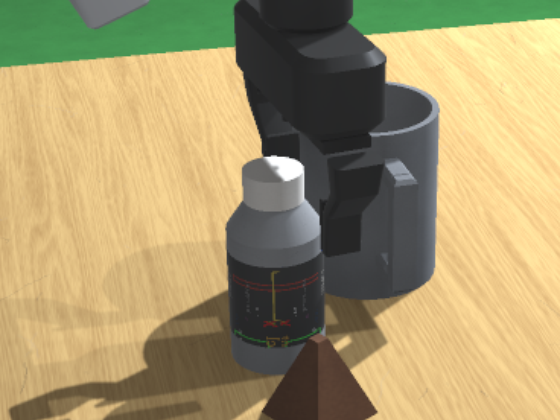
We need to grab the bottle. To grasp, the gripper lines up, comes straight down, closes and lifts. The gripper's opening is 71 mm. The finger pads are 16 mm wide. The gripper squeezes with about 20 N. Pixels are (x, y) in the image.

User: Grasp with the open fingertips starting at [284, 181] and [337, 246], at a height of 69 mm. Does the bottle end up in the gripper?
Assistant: No
